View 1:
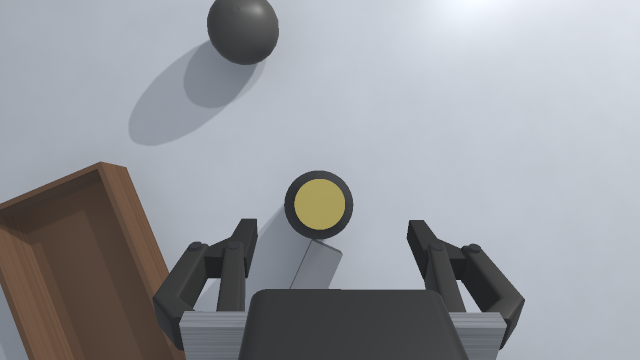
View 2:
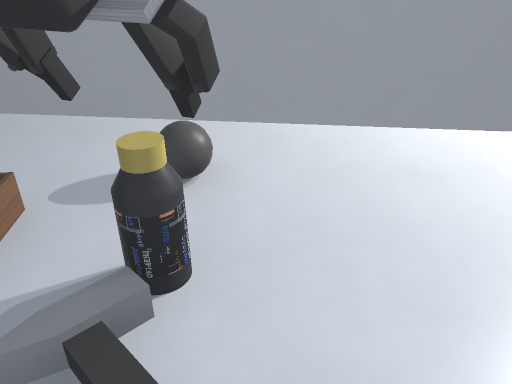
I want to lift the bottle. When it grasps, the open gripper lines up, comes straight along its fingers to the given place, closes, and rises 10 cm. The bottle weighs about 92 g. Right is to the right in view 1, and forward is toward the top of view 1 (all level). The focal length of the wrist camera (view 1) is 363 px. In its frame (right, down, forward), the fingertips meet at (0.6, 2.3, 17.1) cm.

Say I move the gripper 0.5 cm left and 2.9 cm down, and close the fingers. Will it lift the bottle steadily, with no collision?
No
